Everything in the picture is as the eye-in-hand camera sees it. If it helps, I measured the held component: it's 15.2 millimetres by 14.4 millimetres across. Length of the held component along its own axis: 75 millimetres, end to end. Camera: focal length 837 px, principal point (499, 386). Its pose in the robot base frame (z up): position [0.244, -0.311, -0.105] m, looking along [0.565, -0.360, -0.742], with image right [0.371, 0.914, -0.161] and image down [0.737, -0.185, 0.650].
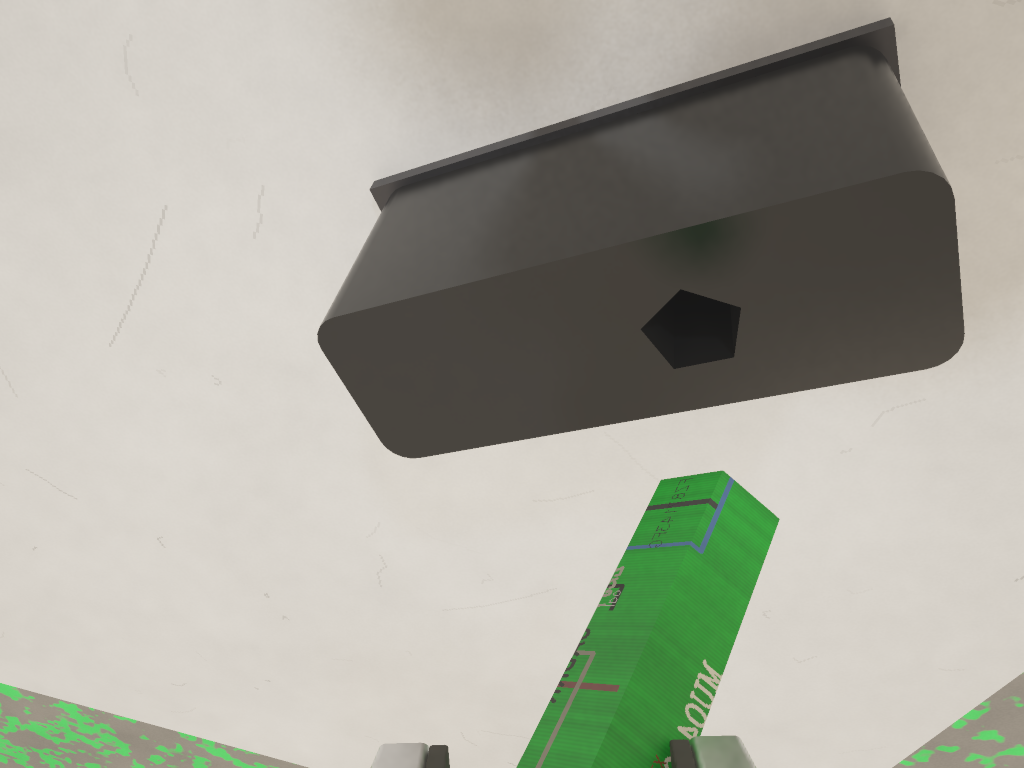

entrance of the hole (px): (693, 331)
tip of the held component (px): (718, 507)
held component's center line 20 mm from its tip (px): (662, 635)
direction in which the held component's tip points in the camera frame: [0.47, -0.64, 0.60]
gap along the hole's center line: 33.3 mm
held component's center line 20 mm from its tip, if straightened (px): (724, 645)
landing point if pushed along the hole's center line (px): (711, 346)

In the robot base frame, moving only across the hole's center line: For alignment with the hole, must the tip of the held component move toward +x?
no

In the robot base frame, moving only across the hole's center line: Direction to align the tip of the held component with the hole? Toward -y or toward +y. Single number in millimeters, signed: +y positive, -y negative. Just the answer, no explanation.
-1.9

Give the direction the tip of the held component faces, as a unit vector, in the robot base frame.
[0.04, 0.33, -0.94]

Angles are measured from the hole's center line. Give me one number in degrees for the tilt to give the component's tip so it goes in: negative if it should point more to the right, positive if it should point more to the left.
+19.5°

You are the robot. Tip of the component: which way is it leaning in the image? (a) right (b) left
a

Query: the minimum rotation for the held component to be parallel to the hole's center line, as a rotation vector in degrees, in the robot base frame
[-19, 3, 0]

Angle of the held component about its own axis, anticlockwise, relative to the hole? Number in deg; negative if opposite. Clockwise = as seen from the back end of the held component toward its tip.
-18.1

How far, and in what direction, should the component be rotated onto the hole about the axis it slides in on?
18.1 degrees counterclockwise

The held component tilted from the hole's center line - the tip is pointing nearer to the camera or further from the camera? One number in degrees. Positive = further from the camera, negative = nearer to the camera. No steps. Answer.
-1.5

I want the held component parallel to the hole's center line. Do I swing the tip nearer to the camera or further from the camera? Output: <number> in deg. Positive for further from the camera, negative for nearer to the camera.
1.5

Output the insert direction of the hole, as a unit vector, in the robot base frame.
[0.00, 0.00, -1.00]

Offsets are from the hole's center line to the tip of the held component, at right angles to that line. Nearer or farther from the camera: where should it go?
nearer

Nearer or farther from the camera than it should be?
farther
